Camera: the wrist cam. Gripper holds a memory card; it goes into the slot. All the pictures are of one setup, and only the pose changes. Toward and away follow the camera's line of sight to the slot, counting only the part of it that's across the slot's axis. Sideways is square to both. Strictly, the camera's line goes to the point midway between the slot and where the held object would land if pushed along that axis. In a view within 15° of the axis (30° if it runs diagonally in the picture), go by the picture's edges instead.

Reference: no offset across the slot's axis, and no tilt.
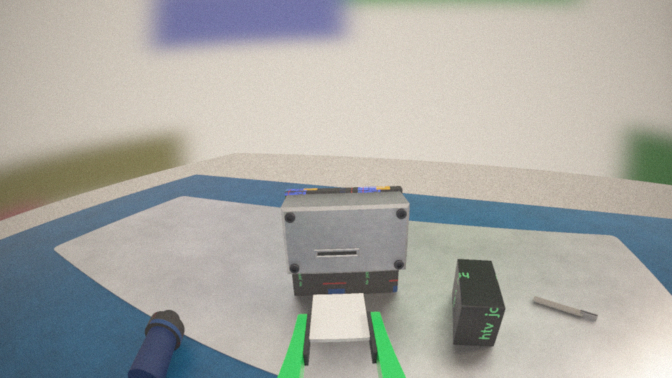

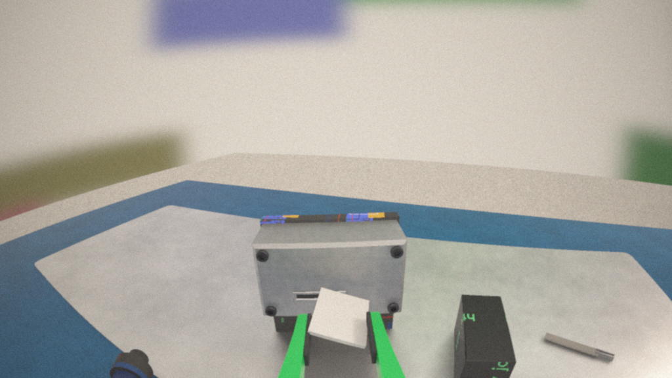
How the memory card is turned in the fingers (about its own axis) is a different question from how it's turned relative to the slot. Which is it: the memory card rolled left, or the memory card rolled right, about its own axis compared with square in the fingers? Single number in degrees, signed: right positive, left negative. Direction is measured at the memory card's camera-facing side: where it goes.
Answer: +17

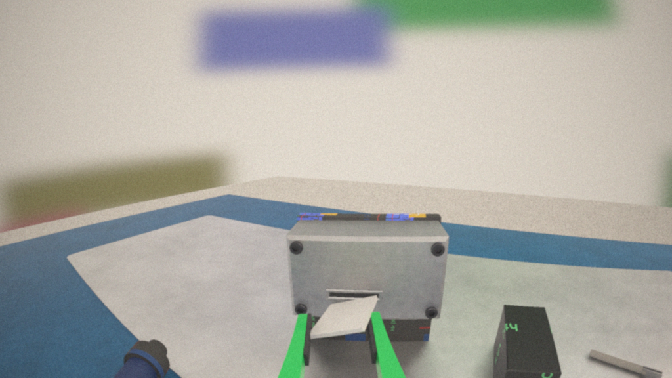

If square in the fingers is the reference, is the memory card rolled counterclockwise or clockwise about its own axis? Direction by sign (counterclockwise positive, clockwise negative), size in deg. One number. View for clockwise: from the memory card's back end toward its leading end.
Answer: +16

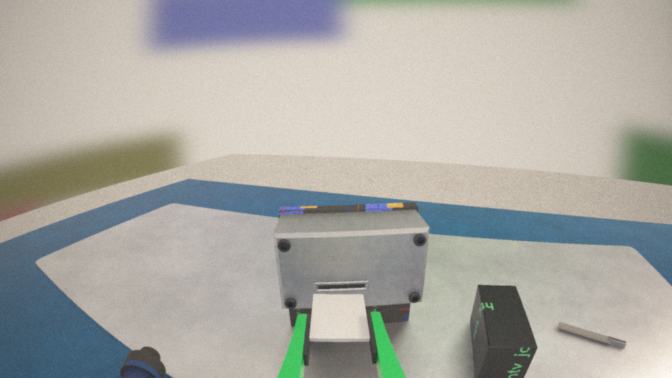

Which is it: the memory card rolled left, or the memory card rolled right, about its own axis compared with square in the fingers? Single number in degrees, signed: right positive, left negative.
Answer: +3

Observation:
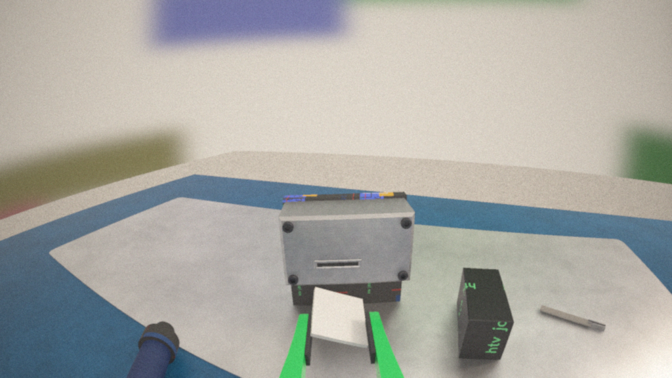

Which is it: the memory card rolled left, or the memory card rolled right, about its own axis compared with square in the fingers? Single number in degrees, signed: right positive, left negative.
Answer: +20

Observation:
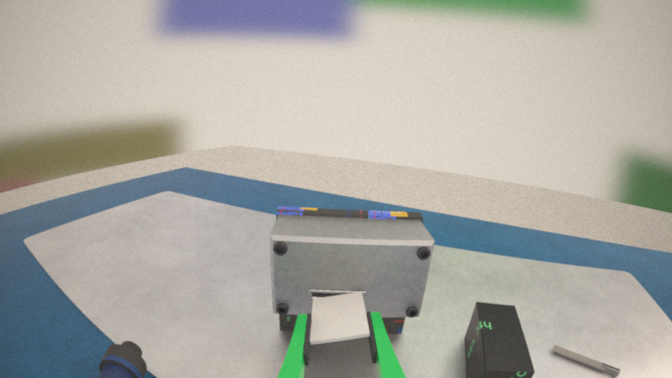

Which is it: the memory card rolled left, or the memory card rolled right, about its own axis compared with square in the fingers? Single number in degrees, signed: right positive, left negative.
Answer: -8

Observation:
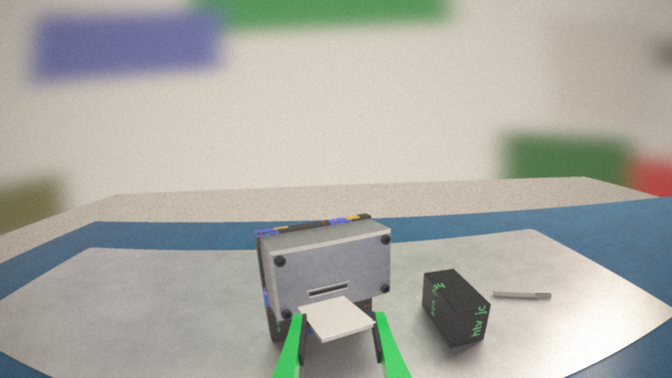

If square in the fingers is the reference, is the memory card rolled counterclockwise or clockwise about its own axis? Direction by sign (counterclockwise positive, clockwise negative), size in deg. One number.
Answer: +3

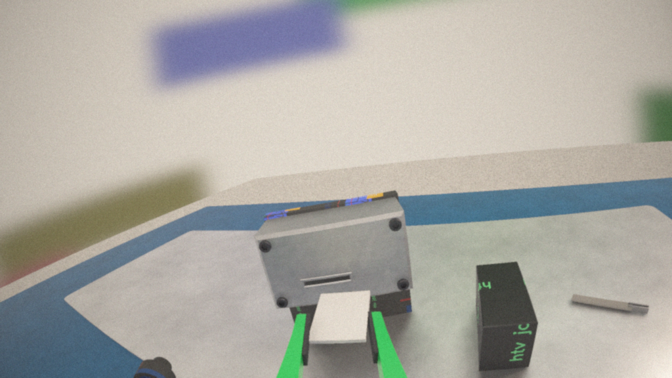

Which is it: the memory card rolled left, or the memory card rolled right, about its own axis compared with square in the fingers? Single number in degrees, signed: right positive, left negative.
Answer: -9
